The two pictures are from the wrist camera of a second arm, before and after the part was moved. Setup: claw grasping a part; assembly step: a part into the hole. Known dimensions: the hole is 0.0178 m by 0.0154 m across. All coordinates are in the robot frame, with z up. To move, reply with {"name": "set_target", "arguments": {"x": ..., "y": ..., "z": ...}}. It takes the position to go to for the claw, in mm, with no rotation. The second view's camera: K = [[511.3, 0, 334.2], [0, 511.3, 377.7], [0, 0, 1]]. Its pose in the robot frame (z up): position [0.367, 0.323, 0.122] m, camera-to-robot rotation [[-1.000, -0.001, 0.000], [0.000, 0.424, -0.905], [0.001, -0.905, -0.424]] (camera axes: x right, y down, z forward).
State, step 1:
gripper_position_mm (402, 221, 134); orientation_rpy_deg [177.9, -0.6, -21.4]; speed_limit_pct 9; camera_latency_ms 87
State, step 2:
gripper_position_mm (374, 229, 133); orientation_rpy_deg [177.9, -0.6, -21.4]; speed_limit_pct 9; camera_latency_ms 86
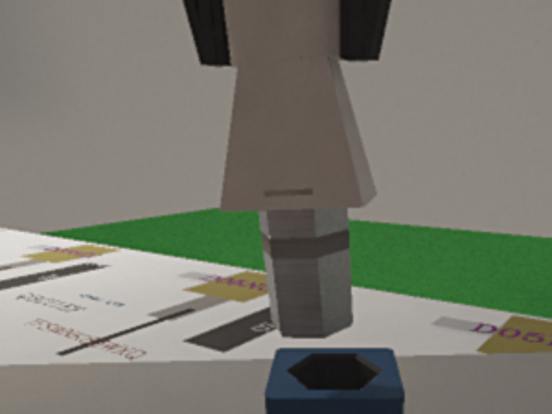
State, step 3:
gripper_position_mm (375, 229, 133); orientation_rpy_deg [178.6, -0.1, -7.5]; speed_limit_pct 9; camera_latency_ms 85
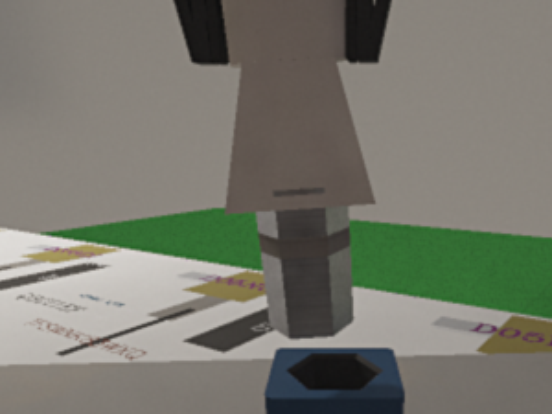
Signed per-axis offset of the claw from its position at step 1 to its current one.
(-27, 8, -1)
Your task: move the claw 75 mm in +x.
{"name": "set_target", "arguments": {"x": 450, "y": 229, "z": 133}}
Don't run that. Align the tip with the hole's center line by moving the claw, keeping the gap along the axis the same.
{"name": "set_target", "arguments": {"x": 371, "y": 230, "z": 133}}
